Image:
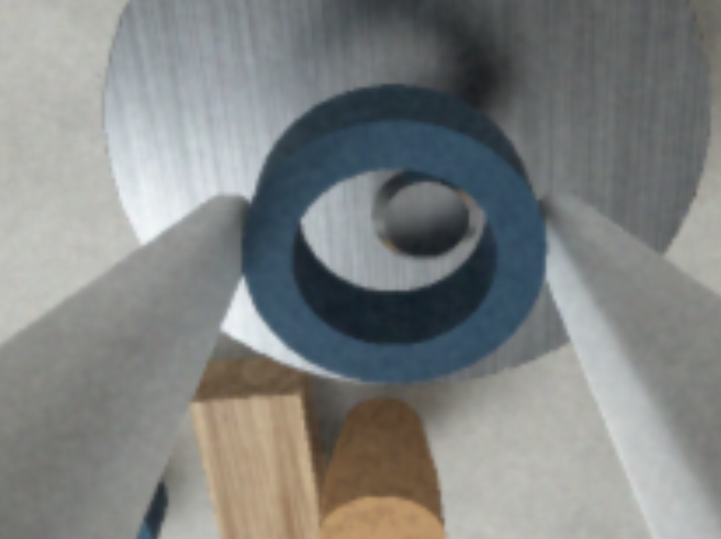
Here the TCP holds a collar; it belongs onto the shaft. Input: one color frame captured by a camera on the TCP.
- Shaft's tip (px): [426, 221]
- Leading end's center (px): [393, 212]
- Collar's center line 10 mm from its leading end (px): [394, 245]
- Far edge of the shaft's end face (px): [427, 257]
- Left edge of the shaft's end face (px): [383, 222]
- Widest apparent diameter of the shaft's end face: 86 px
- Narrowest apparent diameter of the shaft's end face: 75 px
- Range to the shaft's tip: 14.0 cm
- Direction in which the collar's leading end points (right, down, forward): [-0.02, -0.38, 0.92]
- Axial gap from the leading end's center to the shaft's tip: 0.0031 m
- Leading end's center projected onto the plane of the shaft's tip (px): [393, 203]
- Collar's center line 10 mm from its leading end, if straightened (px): [393, 245]

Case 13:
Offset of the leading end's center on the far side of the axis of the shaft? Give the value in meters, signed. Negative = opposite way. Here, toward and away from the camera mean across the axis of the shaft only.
-0.0036

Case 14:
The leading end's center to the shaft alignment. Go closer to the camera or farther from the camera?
Farther

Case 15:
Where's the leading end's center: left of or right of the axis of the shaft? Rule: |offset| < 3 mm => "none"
Left
